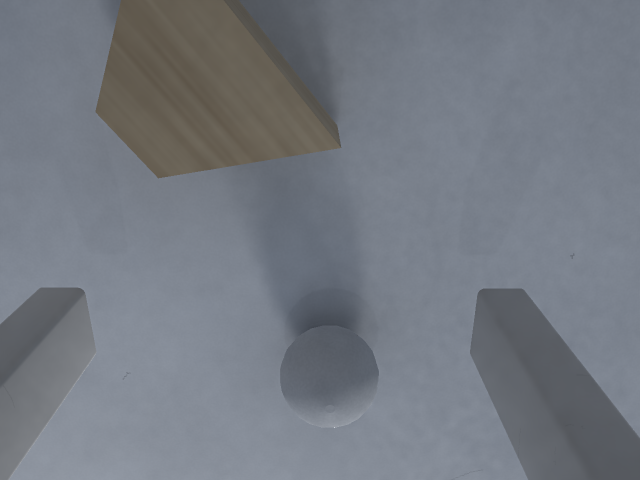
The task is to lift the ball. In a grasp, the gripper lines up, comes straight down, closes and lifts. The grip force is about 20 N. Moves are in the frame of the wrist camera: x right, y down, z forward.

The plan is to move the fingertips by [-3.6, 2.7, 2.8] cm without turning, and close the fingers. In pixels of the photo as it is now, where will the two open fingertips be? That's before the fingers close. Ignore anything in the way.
[17, 392] and [333, 392]

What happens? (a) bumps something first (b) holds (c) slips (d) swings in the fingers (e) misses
a

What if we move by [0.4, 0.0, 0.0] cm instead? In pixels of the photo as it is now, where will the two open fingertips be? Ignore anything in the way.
[106, 320] and [485, 321]

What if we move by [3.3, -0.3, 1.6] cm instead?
[228, 301] and [569, 302]

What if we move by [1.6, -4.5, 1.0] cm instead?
[164, 156] and [516, 157]

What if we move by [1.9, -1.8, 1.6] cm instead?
[179, 251] and [519, 251]

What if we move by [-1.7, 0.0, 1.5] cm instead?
[59, 312] and [400, 313]

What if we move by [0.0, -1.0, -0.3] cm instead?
[88, 282] and [475, 283]

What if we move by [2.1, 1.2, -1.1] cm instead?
[157, 377] and [570, 378]

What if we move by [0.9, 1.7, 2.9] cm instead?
[161, 359] and [475, 359]
